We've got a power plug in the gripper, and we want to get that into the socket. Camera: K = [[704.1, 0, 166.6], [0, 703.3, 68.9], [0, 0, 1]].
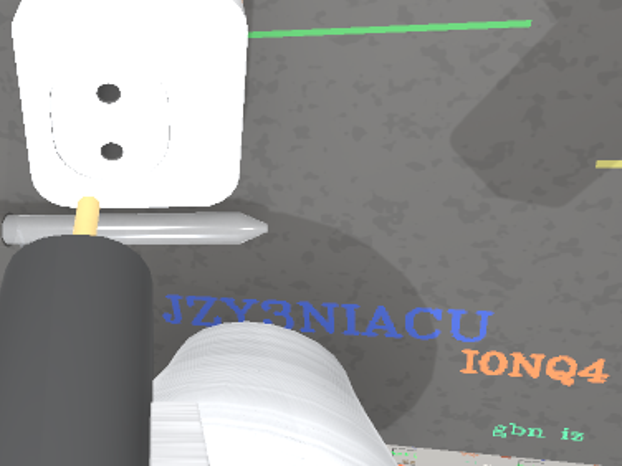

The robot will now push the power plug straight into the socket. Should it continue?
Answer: No. Swing the power plug's back end 2° farther from the camera, pivoting on its tip. Shift the power plug 1.0 mm right and 7.0 mm farther from the camera. Then slide it straight in.

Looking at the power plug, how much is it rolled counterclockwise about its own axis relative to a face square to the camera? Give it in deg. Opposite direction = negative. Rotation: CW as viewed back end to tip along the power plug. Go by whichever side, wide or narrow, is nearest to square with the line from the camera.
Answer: +9

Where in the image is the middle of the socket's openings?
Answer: [110, 123]

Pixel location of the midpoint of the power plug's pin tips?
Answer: [91, 240]

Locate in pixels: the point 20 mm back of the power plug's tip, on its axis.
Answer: [81, 318]

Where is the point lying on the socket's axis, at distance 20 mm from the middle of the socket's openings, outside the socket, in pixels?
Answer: [104, 170]

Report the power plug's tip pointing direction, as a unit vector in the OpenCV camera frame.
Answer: [0.00, -0.48, 0.88]

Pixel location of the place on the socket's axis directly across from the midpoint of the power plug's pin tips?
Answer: [93, 265]

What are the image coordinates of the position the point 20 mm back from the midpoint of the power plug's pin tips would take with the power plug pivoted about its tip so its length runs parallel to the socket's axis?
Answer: [81, 321]

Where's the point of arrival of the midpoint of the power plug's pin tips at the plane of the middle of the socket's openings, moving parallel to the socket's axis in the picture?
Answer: [109, 101]
